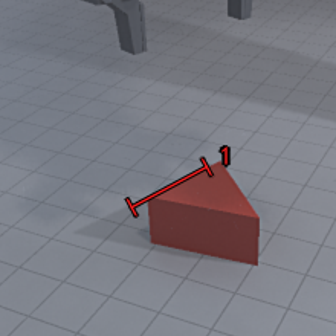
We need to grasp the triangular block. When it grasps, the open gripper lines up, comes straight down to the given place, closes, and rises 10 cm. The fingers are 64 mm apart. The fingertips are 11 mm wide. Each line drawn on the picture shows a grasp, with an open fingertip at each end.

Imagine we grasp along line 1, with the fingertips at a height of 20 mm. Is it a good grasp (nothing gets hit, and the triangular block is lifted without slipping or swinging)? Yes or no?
No
